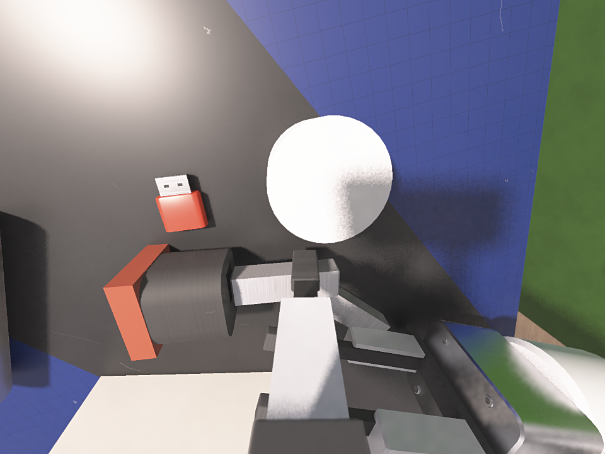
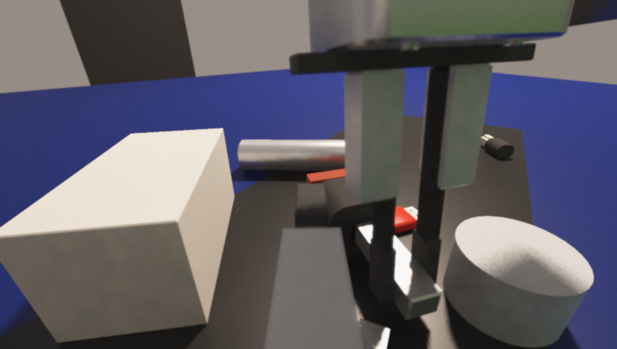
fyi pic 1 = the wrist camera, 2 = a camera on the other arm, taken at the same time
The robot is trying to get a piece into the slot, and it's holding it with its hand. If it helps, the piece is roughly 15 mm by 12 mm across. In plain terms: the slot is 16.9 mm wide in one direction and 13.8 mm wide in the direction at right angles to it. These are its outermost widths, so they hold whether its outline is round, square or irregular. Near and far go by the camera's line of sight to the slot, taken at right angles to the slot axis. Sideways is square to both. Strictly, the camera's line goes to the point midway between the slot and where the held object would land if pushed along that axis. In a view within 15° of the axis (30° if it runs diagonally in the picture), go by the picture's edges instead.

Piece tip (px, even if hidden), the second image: [367, 229]
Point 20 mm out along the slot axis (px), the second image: [381, 256]
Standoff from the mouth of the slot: 1.9 mm

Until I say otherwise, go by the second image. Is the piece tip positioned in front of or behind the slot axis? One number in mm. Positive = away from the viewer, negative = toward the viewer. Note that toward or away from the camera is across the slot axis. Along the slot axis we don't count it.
-3.2

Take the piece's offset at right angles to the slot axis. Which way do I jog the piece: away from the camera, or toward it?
away
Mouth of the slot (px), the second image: [364, 233]
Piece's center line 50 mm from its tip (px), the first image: [331, 277]
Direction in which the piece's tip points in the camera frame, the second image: [-0.27, -0.43, 0.86]
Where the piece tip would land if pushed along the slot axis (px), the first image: [229, 286]
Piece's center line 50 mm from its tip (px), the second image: [420, 301]
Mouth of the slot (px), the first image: [230, 282]
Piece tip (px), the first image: [233, 285]
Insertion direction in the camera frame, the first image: [-0.99, 0.06, -0.11]
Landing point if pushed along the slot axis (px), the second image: [365, 227]
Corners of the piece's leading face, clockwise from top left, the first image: [232, 269], [236, 290], [233, 303], [229, 280]
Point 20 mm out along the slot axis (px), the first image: [269, 278]

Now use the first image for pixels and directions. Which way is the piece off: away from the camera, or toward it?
toward

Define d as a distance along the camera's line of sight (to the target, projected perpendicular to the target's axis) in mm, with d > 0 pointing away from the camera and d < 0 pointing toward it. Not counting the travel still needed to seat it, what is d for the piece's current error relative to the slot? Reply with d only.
-3.4
